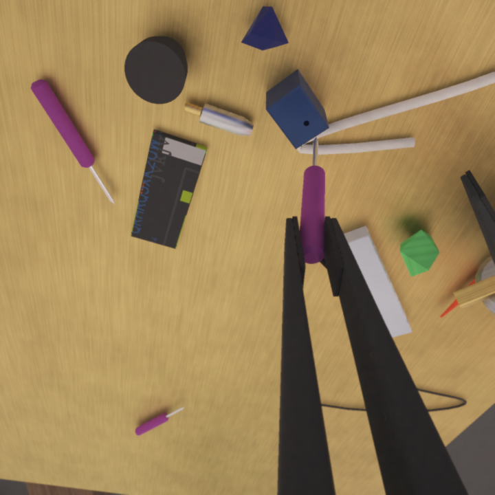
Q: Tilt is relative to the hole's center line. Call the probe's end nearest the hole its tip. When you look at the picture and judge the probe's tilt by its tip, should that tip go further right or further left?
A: The tip should go further left.
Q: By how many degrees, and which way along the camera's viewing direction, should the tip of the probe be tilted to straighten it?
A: 3° away from the camera
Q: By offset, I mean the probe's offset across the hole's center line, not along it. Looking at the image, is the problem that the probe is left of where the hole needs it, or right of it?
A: It's right of it.
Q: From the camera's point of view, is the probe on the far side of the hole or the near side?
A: The far side
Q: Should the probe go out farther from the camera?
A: No
